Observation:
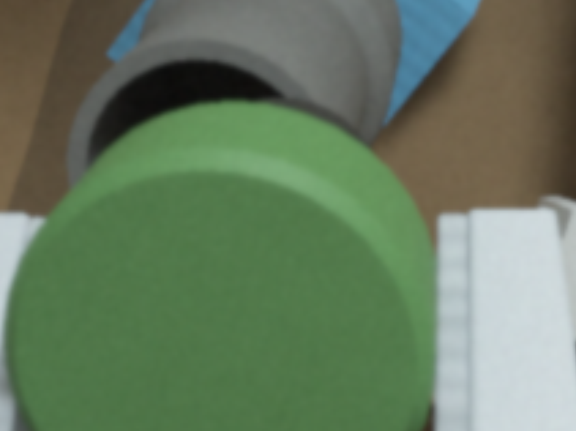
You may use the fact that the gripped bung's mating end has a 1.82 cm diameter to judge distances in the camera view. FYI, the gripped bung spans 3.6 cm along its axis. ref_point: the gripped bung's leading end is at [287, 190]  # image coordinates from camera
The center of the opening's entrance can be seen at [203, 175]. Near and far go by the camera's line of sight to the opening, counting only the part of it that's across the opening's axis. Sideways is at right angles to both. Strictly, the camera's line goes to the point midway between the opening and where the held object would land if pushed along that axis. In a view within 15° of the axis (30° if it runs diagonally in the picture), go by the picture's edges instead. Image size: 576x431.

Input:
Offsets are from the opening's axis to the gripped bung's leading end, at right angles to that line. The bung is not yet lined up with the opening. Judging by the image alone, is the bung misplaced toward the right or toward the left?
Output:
Toward the right
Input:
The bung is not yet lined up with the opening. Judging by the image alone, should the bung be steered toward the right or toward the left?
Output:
Toward the left
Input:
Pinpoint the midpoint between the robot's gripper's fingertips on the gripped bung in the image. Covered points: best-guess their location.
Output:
[256, 256]
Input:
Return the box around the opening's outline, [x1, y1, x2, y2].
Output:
[86, 58, 320, 284]
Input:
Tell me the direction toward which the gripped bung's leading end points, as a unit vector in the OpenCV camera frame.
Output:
[0.01, -0.36, 0.93]
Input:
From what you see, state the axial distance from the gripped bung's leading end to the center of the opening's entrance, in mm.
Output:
2 mm
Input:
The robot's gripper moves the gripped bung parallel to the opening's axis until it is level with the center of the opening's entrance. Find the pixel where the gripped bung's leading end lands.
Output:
[290, 183]
